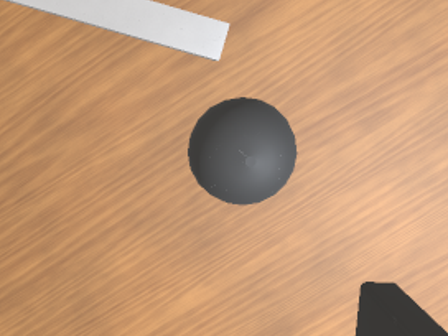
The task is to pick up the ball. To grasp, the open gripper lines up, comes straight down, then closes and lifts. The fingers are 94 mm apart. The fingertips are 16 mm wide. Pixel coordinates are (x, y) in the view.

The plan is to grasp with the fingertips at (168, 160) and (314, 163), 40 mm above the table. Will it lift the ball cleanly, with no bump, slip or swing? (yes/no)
yes
